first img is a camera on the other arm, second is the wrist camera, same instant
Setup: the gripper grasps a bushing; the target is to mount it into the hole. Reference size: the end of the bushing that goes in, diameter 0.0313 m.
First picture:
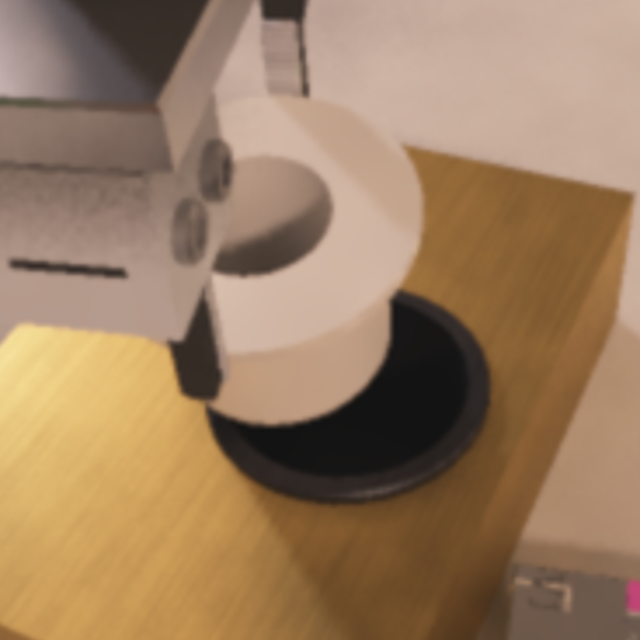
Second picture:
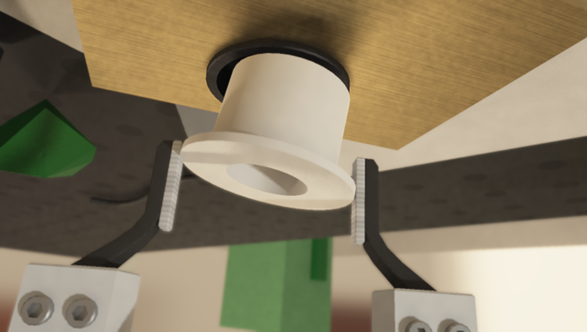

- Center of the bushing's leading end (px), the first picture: [281, 330]
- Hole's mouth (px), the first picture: [345, 379]
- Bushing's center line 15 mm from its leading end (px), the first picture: [265, 265]
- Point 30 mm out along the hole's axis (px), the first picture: [328, 218]
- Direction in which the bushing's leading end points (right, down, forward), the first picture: [0.15, 0.55, 0.82]
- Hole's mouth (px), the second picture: [277, 90]
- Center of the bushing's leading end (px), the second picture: [290, 91]
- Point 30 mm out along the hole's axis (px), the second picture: [268, 189]
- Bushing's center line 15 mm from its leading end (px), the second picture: [276, 142]
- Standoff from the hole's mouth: 5.6 mm
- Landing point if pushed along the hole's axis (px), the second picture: [292, 73]
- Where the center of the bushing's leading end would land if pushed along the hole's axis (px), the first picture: [285, 356]

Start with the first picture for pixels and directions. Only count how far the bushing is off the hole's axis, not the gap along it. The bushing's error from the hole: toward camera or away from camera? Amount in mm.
Away from camera, 6.1 mm.

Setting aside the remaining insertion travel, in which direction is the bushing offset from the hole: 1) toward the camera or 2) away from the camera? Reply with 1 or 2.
2

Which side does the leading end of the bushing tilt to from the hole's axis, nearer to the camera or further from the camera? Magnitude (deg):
9 degrees further

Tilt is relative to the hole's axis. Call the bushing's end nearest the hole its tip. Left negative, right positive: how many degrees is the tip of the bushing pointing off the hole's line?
2°

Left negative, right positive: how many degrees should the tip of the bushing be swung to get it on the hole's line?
-2°
